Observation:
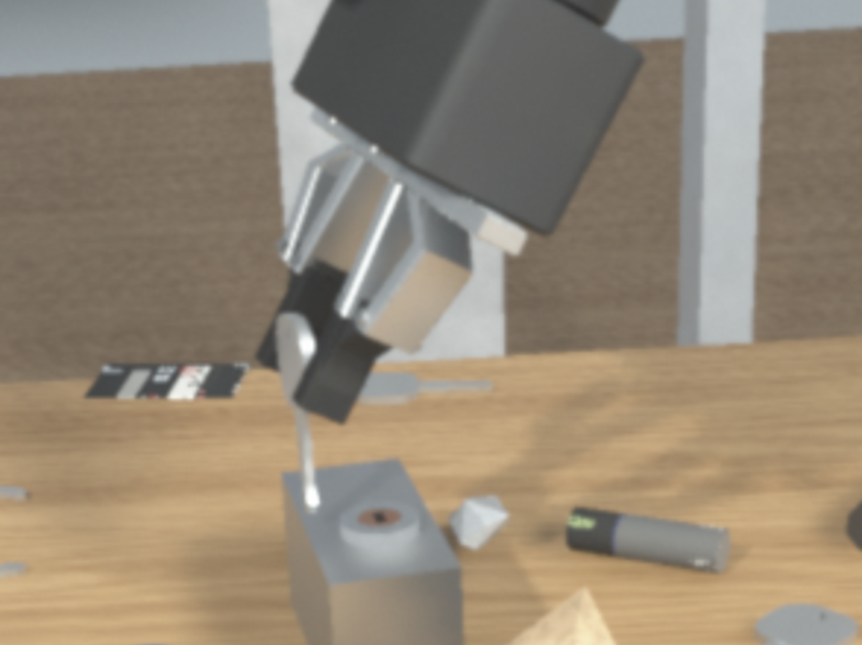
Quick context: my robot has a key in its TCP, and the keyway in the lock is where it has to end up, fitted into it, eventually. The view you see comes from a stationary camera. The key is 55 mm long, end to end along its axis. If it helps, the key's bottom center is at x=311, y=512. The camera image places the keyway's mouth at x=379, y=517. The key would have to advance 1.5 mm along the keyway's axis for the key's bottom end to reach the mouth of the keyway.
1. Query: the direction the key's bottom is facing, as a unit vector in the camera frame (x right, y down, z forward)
[0.09, 0.94, 0.33]
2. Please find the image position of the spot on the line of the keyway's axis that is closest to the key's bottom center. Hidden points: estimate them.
x=379, y=512
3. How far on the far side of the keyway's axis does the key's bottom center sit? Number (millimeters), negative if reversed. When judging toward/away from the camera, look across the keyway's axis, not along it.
3
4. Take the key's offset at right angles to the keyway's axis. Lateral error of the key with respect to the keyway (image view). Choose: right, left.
Left
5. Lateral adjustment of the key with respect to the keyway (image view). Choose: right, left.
Right
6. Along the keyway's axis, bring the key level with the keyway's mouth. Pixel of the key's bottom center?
x=312, y=517
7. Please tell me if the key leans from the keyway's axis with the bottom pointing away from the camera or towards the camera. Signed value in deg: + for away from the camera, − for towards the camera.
-9
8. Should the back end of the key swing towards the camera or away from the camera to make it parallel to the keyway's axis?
towards
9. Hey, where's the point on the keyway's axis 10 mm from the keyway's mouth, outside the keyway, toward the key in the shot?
x=377, y=484
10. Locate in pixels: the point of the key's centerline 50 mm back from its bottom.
x=294, y=334
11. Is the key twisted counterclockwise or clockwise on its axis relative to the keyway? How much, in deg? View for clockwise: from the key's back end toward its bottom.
Unclear from this view: somewhere between 30° clockwise and 29° counterclockwise. I'd look again from closer, or from another side.
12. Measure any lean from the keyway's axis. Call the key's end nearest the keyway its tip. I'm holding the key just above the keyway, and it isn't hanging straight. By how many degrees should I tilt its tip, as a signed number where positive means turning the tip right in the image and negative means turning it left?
-2°
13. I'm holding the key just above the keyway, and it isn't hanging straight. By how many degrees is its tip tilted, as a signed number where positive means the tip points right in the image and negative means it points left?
2°
